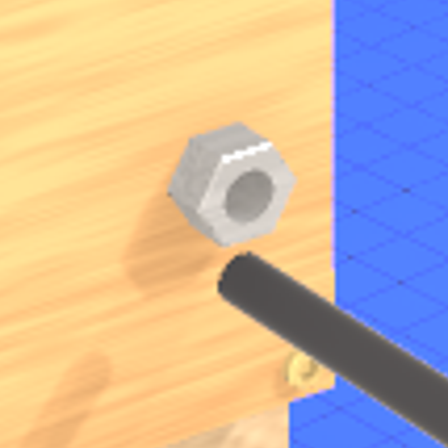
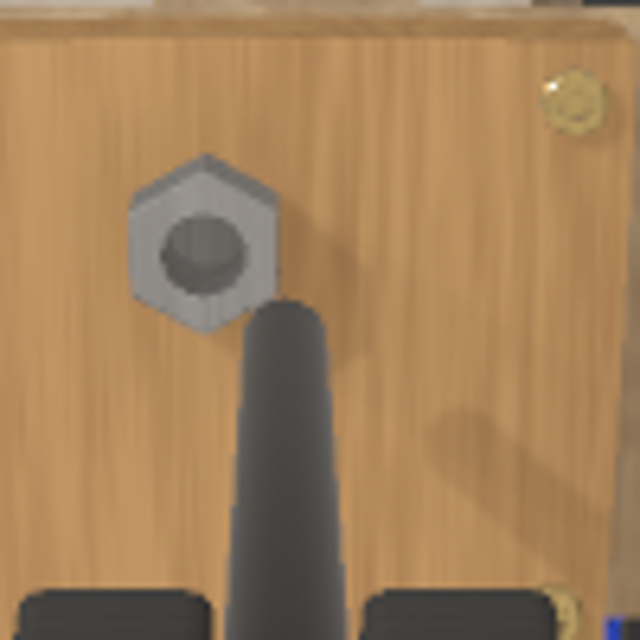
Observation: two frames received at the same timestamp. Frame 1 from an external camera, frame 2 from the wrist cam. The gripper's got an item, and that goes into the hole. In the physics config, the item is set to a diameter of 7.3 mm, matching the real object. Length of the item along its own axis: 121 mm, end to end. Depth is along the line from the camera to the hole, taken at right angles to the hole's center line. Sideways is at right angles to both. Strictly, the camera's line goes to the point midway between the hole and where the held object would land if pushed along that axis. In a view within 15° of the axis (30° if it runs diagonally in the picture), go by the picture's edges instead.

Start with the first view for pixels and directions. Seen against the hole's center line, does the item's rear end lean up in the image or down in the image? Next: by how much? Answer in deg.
2° up

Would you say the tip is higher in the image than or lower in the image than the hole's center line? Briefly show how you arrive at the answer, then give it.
Tip at (241,278), hole at (249,196)
Gap along the axis ≈ 6.7 mm
Pushed straight in, it lands at (212,257)
Its miss has a component of 70.8 px down in the image
Scale that way ≈ 7.71 px/mm
Offset = 70.8 / 7.71 = 9.2 mm
Answer: Lower

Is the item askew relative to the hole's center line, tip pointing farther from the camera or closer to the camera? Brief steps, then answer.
If it were straight, the item would be seen about 43° from end-on
It's seen about 45° from end-on
Its rear end leans 45 - 43 = 2° farther from the camera, so its tip points closer to the camera
Answer: Closer

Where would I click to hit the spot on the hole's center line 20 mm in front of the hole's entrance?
(339,258)

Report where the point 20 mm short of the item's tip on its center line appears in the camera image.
(338,341)

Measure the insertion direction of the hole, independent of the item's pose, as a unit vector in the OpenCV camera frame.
[-0.40, -0.38, 0.83]

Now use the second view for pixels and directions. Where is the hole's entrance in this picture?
(203,255)

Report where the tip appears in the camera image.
(285,339)

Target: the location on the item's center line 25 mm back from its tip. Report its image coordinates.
(285,424)

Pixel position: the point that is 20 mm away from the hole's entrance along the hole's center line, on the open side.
(195,321)

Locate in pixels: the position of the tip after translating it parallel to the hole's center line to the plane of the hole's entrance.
(285,317)

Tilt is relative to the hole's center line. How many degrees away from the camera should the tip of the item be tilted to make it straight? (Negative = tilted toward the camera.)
-3°

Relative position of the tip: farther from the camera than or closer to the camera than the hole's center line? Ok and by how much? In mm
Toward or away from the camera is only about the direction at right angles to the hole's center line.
5.3 mm farther

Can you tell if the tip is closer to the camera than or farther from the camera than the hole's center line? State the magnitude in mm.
5.3 mm farther
